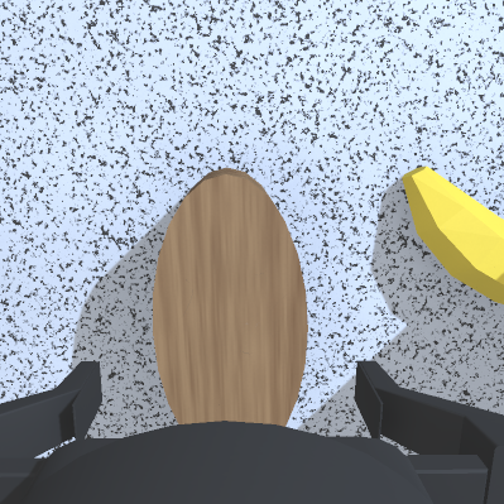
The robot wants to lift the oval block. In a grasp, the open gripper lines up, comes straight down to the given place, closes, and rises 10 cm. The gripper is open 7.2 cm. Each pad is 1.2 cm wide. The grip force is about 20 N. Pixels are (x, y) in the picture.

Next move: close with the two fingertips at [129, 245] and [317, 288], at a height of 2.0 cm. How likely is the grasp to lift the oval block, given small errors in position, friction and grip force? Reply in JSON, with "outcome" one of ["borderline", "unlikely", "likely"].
{"outcome": "likely"}
